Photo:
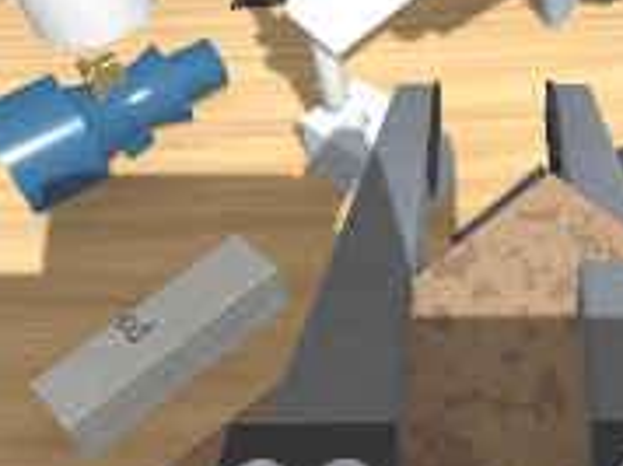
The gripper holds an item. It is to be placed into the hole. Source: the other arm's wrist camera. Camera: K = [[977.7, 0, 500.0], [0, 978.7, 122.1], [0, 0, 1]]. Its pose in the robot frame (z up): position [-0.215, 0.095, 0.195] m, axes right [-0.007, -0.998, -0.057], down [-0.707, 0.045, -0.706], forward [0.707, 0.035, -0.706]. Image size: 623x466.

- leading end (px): (339, 109)
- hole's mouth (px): (356, 121)
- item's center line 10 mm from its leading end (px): (332, 79)
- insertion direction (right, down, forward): [0.06, 0.71, 0.71]
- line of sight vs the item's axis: 47.4 deg
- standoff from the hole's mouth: 6 mm
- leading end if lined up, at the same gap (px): (352, 105)
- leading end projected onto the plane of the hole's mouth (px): (342, 125)
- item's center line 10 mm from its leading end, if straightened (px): (332, 79)
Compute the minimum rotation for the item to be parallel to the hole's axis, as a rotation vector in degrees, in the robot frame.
[0, 0, 0]
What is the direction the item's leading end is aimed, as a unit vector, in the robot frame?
[0.00, 0.00, -1.00]
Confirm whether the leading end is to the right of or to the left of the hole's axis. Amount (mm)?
4 mm left
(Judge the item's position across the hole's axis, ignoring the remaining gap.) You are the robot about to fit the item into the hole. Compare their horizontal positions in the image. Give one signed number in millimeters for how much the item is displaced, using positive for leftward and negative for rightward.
+4 mm
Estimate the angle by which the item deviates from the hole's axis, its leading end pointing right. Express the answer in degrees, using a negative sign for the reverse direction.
0.0
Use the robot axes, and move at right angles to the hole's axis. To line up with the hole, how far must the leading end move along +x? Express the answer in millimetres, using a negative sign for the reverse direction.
1
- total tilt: 0.0 deg
